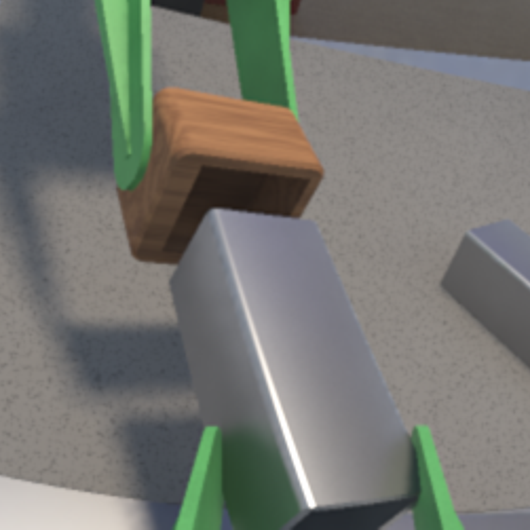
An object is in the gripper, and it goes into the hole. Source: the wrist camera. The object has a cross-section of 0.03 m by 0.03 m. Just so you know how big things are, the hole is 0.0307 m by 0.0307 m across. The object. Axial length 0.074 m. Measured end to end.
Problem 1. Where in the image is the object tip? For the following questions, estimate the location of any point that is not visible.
[242, 254]
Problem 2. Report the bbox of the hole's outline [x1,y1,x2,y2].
[161, 164, 311, 259]
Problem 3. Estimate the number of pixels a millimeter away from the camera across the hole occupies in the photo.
2.6
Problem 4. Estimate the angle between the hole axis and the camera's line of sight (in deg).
48
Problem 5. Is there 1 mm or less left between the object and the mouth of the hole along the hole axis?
no
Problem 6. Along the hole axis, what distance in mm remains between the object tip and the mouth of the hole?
11 mm
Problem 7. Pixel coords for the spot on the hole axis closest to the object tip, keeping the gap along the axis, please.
[247, 246]
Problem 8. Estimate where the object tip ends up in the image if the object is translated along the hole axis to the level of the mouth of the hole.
[230, 224]
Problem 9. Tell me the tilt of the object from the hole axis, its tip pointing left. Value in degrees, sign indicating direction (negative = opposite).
-3
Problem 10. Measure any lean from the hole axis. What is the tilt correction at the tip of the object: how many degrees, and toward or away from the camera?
2° away from the camera
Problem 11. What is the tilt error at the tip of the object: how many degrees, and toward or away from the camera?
2° toward the camera
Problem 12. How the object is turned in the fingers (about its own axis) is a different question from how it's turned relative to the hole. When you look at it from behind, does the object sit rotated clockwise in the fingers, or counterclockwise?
clockwise
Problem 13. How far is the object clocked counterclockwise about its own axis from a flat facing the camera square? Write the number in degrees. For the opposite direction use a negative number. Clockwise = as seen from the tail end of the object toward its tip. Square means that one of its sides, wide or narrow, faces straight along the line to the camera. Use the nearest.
-34
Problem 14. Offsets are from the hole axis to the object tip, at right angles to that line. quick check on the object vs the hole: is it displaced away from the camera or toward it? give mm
away from the camera, 2 mm
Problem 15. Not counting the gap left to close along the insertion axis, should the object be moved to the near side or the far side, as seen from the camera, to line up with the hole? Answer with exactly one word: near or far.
near
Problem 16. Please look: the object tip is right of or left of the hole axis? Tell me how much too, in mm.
2 mm left
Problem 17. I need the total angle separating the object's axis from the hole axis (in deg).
3
